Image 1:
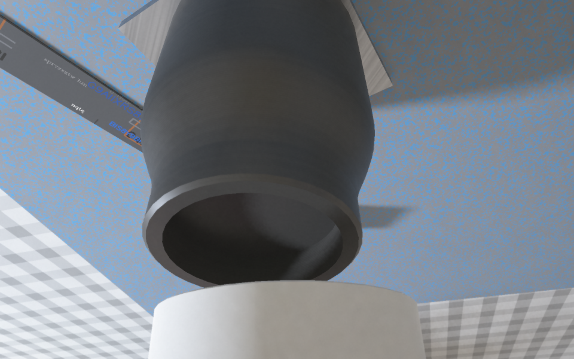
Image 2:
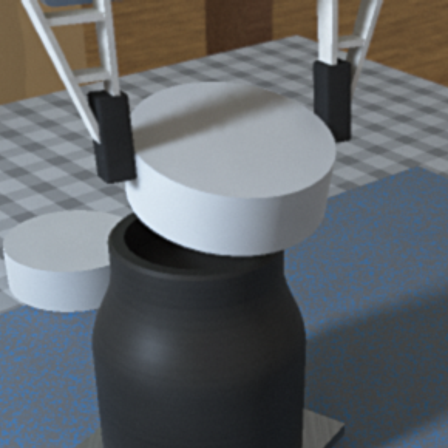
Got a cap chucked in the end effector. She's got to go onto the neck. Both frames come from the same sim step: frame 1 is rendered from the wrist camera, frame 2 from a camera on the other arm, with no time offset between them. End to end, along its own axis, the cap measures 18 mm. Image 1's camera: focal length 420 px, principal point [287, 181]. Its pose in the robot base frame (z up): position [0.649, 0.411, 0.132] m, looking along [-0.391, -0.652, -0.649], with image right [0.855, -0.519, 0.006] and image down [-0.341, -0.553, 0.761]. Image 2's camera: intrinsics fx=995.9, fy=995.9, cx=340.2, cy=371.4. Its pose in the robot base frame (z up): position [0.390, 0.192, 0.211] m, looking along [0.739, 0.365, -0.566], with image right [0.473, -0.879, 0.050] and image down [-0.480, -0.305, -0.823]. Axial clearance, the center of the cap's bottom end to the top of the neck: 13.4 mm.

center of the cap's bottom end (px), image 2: [227, 193]

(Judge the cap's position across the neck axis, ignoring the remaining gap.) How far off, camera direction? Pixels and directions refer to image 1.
4.5 mm too far from the camera.

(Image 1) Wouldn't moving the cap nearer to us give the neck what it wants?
Yes
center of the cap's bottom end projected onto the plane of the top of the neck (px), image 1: [286, 259]
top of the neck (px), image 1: [253, 248]
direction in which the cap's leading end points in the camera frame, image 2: [-0.17, 0.70, 0.70]
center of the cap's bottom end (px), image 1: [286, 313]

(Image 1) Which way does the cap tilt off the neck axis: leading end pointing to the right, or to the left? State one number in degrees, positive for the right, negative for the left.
-1

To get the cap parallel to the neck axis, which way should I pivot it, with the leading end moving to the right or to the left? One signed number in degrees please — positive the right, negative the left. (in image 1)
1
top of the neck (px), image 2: [196, 234]

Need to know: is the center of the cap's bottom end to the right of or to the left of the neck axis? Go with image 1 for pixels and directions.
right

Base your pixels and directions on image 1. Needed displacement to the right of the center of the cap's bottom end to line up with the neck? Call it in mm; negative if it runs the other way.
-7.7
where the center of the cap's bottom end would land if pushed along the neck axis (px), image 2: [228, 236]

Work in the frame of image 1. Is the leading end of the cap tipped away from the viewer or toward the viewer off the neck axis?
toward

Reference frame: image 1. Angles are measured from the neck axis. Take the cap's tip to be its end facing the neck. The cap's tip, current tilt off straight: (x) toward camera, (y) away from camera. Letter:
x
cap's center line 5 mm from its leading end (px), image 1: [286, 338]
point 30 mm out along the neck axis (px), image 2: [193, 133]
